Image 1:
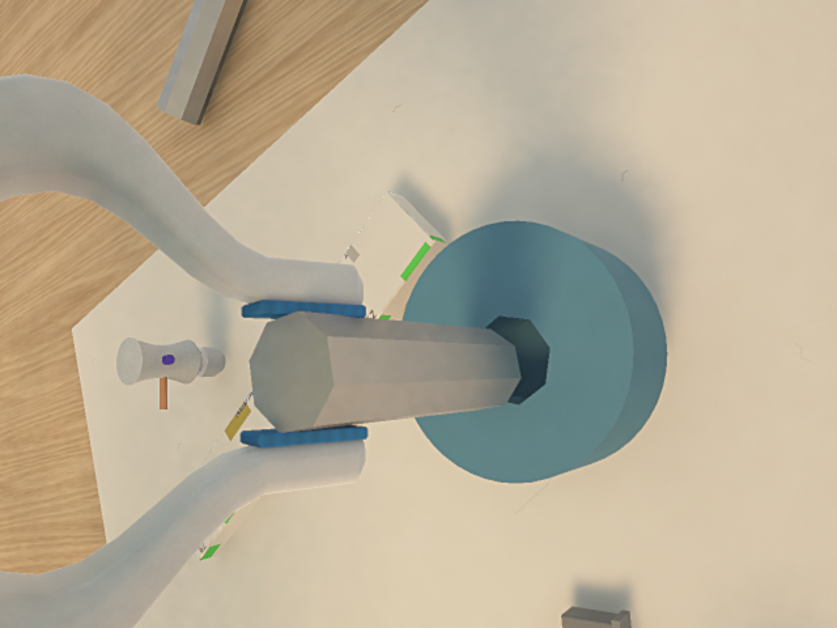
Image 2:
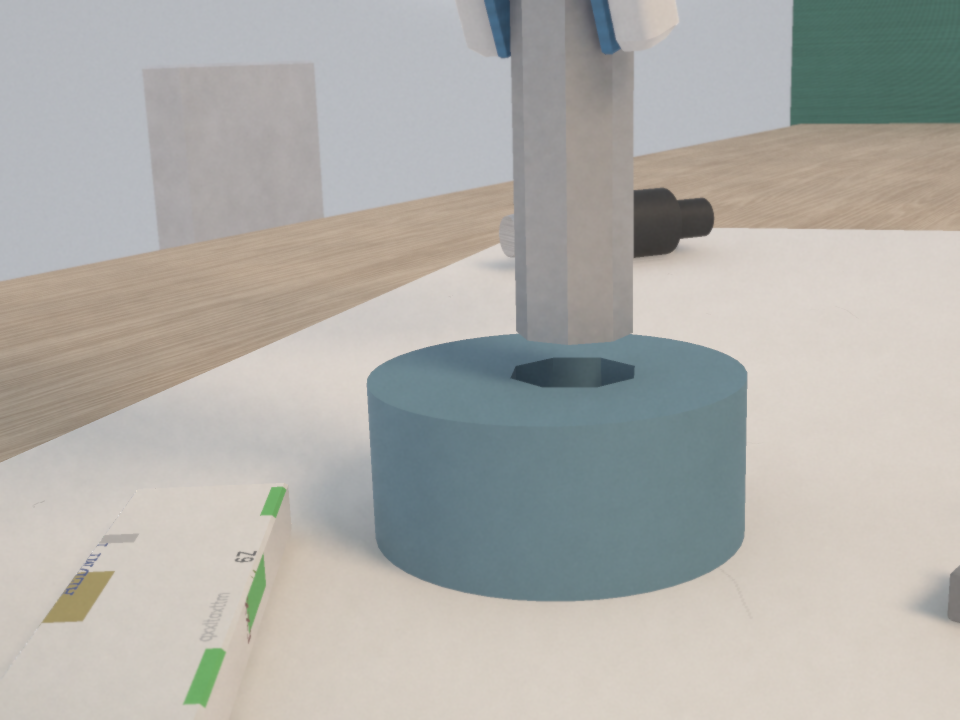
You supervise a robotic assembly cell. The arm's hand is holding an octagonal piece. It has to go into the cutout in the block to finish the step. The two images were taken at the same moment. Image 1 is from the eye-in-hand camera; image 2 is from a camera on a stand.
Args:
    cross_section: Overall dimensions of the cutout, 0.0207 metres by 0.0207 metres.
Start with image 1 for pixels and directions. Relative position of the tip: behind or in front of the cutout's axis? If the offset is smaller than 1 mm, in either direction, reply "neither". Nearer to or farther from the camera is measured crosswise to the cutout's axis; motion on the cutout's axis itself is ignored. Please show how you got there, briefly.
Image 1: tip at (484, 369), cutout at (508, 359)
Image 2: tip at (574, 332), cutout at (573, 371)
Let g be the gap along the axis, d the offset away from image 1's camera, and s the offset downward in image 1
s ≈ 2.4 mm
In image 1 it looks 5.7 mm out along the axis: 0.46 g + 0.89 d - 0.01 s = 5.7
In image 2 it looks 6.6 mm out along the axis: 0.97 g - 0.19 d - 0.16 s = 6.6
Solving: g = 7.7 mm, d = 2.5 mm
So: behind
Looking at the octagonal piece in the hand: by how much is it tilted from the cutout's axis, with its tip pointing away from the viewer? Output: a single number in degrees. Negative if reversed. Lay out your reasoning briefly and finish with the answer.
If it were straight, the octagonal piece would be seen about 30° from end-on
It's seen about 29° from end-on
Its rear end leans 30 - 29 = 1° toward the viewer, so its tip points away from the viewer
So: 1
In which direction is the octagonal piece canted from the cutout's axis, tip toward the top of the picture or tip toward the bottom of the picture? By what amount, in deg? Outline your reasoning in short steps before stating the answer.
Tip at (484, 369)
50 mm back along its center line: (341, 371)
If it were straight, that would be at (339, 370)
The difference has a component of 1.0 px toward the bottom of the picture
At about 5.82 px/mm, that's 1.0 / 5.82 = 0.2 mm
Its rear end leans asin(0.2 / 50) = 0° that way
So: 0°
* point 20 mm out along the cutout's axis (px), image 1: (466, 358)
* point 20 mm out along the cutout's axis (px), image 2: (571, 255)
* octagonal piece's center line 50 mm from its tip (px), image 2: (571, 20)
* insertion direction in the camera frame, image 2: [0.04, 0.97, 0.24]
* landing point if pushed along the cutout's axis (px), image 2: (574, 377)
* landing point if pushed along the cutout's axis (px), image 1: (499, 369)
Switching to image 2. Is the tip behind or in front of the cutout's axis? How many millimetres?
in front, 3.5 mm
